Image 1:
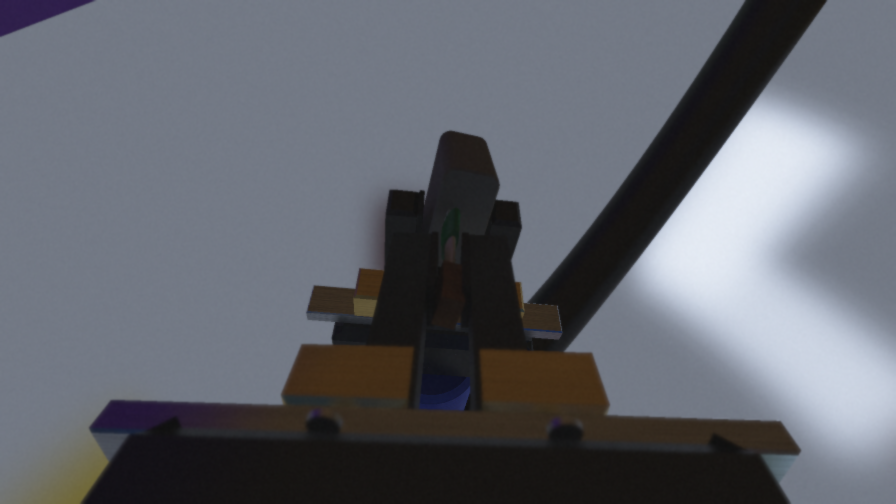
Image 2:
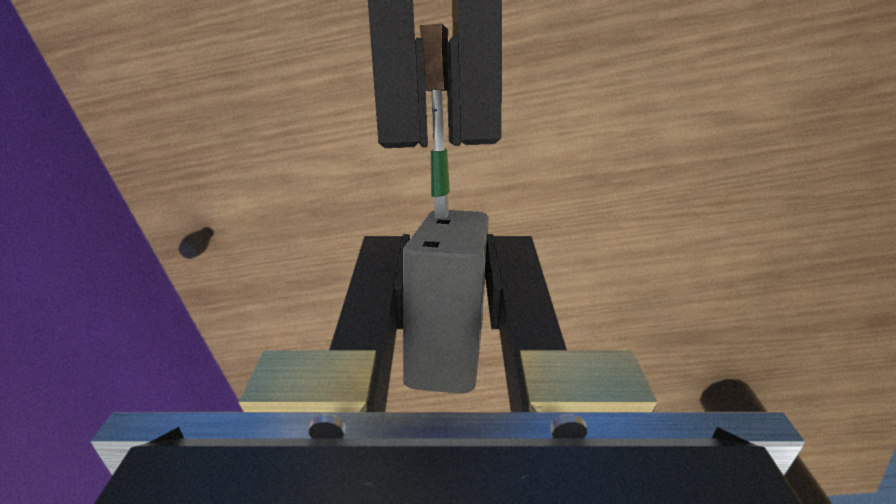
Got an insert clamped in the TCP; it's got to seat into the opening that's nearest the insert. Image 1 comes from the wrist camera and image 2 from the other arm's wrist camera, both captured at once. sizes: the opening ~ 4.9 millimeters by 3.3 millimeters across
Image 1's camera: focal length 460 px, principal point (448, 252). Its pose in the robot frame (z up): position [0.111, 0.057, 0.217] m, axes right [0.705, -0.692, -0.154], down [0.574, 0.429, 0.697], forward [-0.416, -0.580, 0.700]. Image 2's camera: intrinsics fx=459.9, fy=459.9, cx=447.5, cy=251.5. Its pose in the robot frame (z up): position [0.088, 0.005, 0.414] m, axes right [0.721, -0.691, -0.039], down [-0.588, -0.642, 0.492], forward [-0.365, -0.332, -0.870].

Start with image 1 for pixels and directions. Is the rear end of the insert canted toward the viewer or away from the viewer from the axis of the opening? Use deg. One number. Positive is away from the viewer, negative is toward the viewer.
-1
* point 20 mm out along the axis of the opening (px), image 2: (445, 143)
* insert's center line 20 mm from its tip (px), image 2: (438, 138)
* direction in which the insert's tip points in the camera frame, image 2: [0.03, 0.96, 0.29]
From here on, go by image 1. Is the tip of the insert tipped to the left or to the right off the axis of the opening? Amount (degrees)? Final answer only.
3° right
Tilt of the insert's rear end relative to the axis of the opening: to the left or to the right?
left
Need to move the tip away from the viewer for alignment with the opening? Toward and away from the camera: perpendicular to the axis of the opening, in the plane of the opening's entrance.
yes
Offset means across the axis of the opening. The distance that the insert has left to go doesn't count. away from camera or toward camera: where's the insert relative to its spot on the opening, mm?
toward camera, 1.0 mm
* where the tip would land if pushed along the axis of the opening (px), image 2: (441, 220)
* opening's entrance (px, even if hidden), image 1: (452, 216)
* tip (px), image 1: (450, 215)
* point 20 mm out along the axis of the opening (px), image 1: (455, 253)
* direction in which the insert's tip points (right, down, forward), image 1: [0.02, -0.53, 0.85]
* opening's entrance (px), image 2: (443, 221)
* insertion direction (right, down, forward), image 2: [-0.03, 0.95, 0.30]
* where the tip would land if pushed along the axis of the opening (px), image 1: (450, 213)
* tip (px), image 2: (441, 217)
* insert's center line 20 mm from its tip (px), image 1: (449, 251)
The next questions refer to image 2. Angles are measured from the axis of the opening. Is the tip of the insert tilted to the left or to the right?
The tip is tilted to the right.
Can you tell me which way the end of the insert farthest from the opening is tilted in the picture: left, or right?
Left
